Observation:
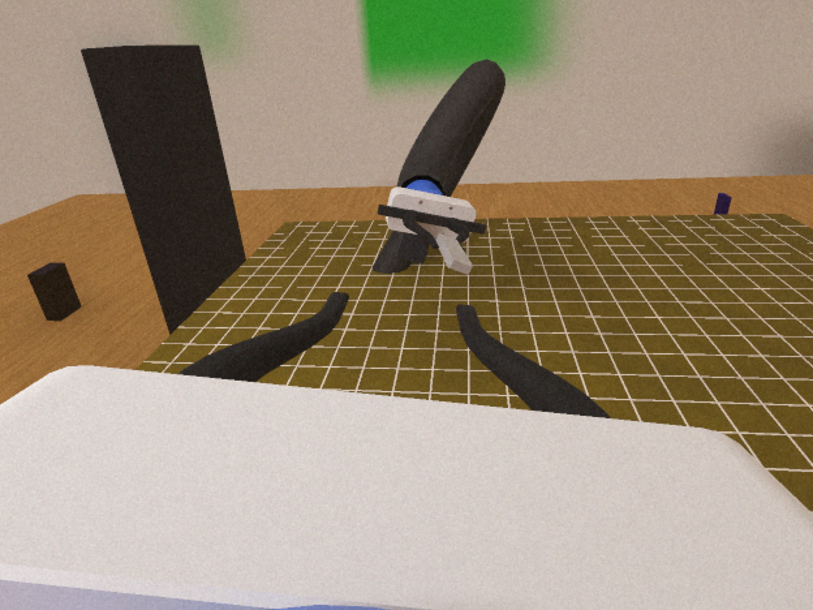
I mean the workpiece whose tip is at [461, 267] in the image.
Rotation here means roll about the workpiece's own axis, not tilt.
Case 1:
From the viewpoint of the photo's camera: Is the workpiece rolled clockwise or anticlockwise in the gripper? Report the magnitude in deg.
10° clockwise
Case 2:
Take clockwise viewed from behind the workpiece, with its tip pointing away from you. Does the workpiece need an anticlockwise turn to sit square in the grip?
No
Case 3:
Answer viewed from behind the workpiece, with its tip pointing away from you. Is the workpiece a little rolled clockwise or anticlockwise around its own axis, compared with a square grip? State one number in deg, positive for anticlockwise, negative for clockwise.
10
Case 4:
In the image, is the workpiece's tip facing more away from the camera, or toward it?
Toward
